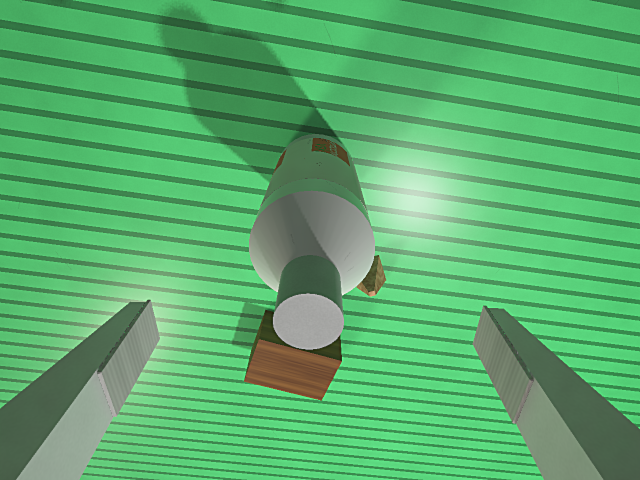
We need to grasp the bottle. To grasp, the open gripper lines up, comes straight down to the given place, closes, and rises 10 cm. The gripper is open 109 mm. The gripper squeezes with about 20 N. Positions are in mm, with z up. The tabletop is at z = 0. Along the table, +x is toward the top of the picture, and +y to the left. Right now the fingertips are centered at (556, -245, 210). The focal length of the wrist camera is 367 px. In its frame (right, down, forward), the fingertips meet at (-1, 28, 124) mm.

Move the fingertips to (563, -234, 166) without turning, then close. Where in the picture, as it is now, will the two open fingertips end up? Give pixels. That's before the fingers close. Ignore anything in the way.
(166, 239) and (416, 244)

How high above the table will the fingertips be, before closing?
166 mm

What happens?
A finger catches its edge, and pushes it aside.
